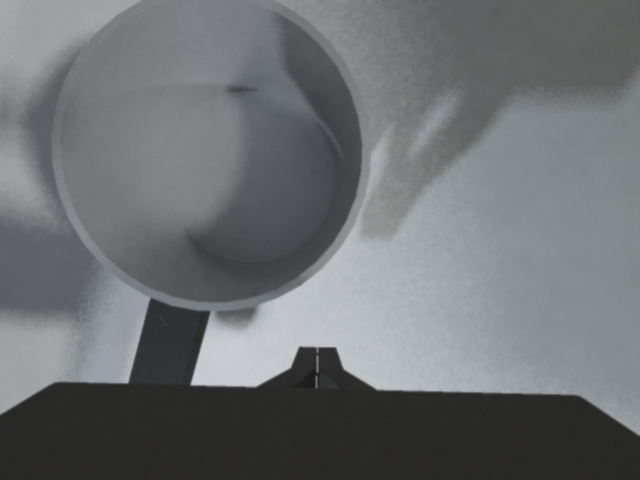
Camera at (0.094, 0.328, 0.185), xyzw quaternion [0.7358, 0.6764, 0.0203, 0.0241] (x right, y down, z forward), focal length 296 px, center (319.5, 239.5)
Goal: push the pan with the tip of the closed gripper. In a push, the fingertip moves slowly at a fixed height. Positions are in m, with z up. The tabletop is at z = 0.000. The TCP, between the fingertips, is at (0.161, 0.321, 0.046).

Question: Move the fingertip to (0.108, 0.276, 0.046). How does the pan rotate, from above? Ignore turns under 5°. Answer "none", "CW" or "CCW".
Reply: CW

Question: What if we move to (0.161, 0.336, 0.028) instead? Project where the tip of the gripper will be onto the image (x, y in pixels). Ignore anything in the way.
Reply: (346, 343)

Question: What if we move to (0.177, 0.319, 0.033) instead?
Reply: (316, 378)

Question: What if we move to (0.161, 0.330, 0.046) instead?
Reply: (337, 359)

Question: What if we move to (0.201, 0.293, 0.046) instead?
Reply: (267, 443)

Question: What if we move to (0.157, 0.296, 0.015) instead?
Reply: (275, 331)

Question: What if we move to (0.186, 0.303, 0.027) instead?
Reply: (289, 390)

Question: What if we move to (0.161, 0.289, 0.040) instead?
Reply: (255, 360)
